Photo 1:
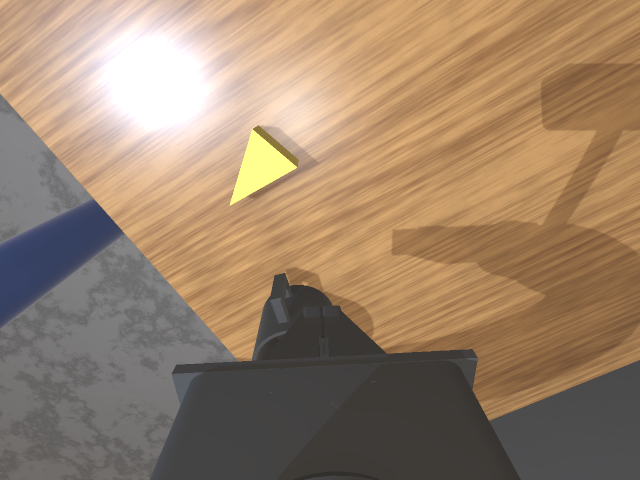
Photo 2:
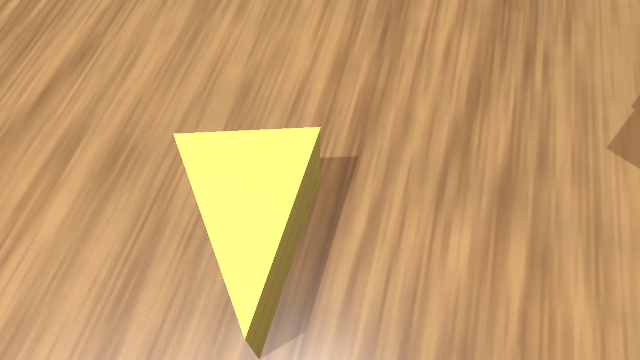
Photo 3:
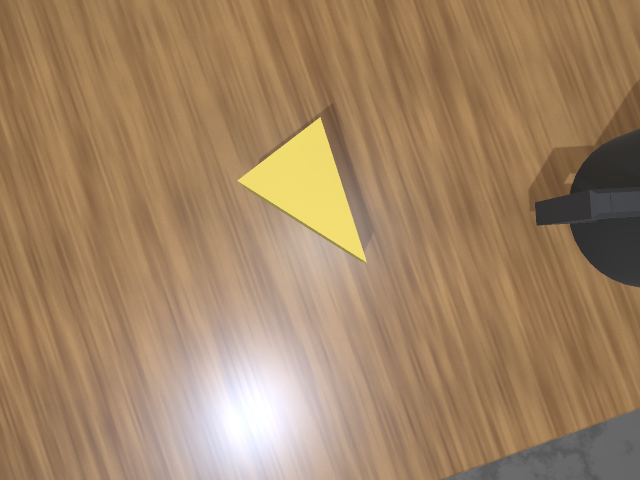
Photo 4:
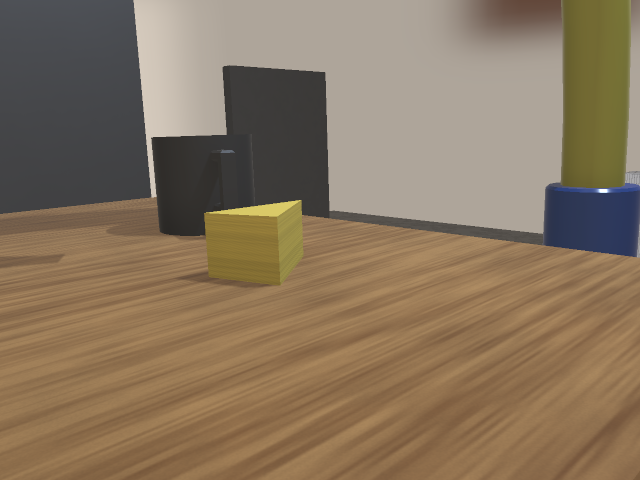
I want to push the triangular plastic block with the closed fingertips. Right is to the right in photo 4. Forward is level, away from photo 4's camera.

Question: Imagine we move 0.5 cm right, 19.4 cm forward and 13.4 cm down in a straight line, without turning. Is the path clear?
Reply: No.
